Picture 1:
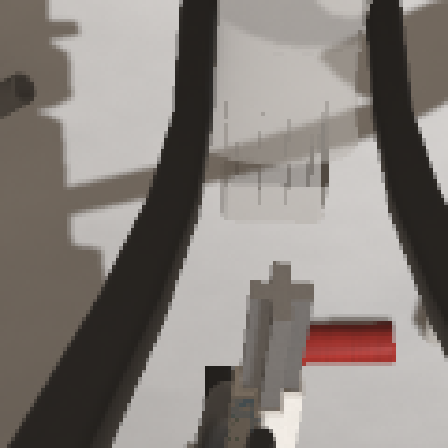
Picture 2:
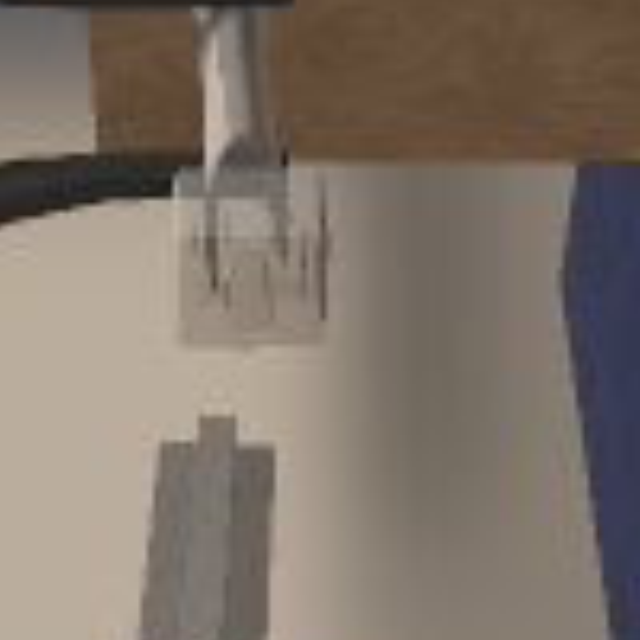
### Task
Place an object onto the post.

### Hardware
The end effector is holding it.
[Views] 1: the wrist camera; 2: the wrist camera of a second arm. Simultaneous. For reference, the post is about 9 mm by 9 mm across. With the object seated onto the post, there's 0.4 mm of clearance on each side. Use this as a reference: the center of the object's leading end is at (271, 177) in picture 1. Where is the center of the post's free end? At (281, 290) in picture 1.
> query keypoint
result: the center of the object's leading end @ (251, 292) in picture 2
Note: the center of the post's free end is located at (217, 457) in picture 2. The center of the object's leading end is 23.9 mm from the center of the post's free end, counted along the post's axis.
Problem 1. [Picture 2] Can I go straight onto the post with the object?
No. Swing the object's tail end 5° right, pivoting on its leading end. Shift the object 0.18 cm left and 0.32 cm towards the camera. Then guide it straight on.
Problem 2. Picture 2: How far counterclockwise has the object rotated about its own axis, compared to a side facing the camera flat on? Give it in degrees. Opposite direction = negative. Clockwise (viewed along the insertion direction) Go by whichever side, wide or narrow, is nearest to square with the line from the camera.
+4
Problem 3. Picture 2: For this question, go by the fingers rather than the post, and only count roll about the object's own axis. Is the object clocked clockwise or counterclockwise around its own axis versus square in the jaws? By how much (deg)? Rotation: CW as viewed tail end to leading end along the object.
0°
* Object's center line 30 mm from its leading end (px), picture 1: (288, 39)
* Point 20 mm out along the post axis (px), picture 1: (293, 206)
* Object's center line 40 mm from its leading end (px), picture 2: (232, 43)
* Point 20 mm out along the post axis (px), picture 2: (230, 291)
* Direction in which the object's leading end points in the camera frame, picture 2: [0.02, 0.65, -0.76]
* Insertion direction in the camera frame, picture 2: [-0.07, 0.65, -0.75]
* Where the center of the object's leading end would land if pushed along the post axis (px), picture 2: (238, 487)
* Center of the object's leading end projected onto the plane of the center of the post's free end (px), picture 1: (259, 279)
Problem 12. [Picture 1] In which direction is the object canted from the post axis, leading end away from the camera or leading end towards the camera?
Away
